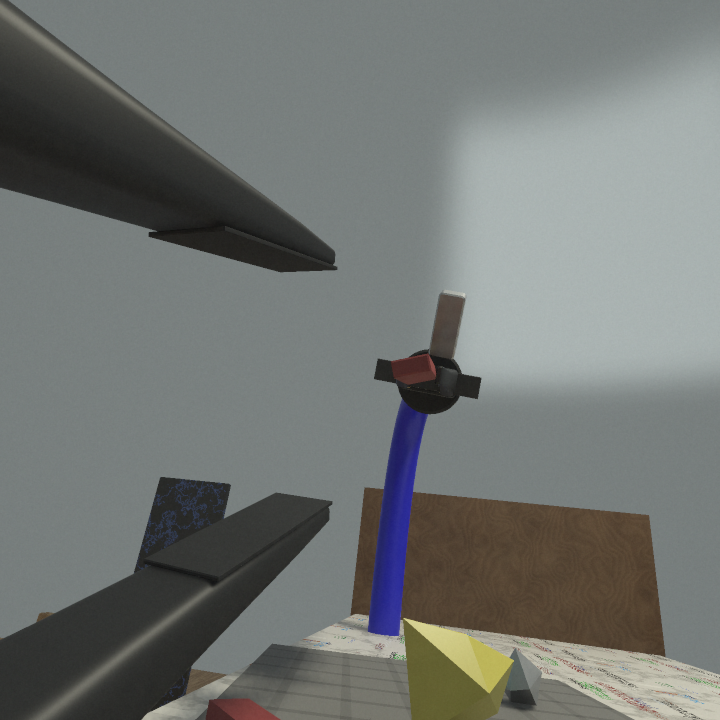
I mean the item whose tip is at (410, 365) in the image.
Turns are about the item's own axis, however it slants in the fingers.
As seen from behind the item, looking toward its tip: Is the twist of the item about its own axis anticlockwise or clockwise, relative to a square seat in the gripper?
Clockwise
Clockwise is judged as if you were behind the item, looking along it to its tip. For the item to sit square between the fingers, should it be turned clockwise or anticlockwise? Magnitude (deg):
22 degrees anticlockwise
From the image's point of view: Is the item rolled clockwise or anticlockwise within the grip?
Anticlockwise
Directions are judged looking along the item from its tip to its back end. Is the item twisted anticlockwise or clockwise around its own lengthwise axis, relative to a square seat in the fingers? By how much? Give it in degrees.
22 degrees anticlockwise
